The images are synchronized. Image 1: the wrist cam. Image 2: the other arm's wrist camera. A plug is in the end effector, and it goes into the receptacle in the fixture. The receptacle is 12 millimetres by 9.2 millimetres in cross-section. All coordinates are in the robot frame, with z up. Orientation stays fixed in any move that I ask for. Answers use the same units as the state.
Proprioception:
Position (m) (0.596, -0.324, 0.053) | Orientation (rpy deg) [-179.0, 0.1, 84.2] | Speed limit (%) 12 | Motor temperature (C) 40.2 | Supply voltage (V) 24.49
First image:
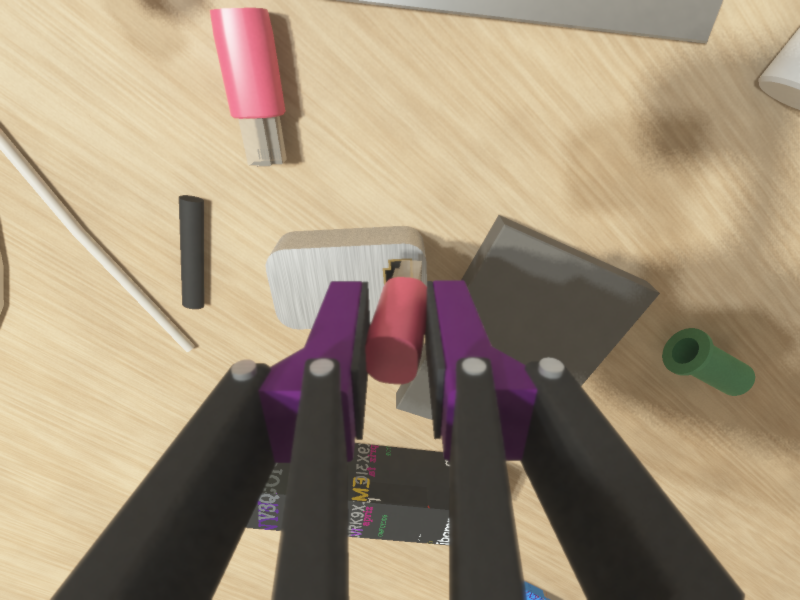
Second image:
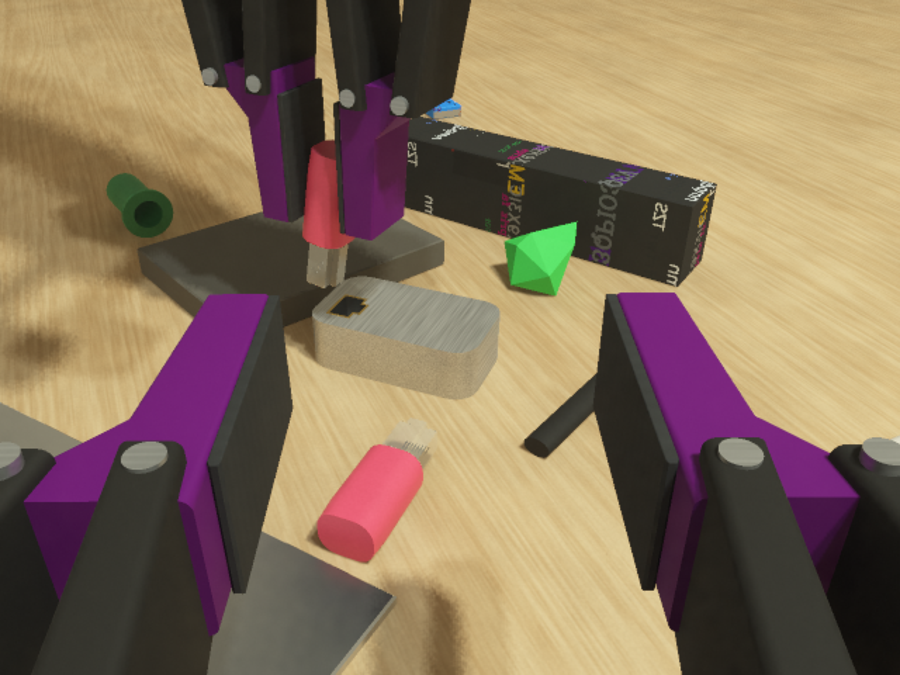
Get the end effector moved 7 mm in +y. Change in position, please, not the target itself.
(0.000, 0.007, 0.000)
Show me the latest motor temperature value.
40.2 C
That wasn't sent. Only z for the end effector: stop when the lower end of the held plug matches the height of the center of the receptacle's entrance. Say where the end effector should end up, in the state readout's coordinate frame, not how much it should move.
(0.596, -0.324, 0.040)
